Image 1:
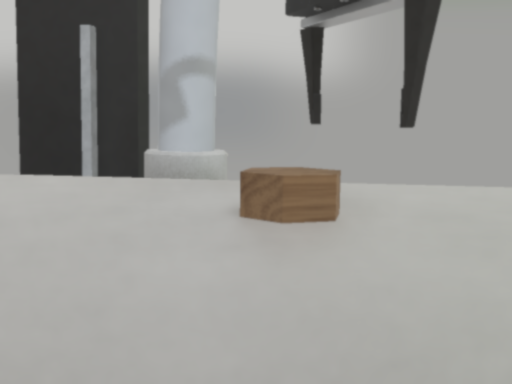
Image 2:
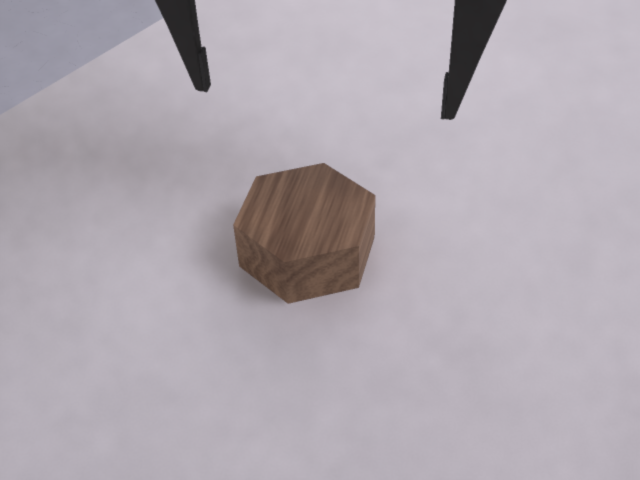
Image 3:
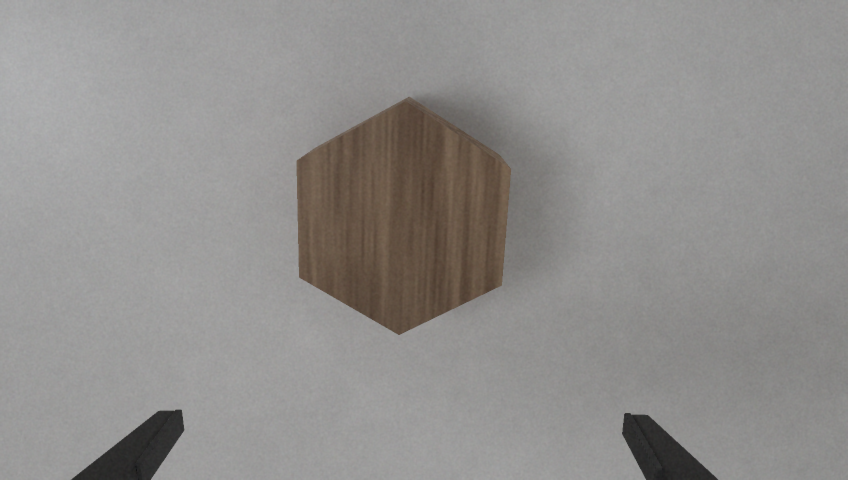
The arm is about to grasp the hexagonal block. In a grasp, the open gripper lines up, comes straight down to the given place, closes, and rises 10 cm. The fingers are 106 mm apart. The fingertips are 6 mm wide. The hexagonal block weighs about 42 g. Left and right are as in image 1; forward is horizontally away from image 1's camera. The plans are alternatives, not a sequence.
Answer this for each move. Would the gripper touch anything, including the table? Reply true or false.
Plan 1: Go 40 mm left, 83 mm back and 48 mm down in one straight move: true
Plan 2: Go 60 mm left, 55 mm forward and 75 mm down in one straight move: true
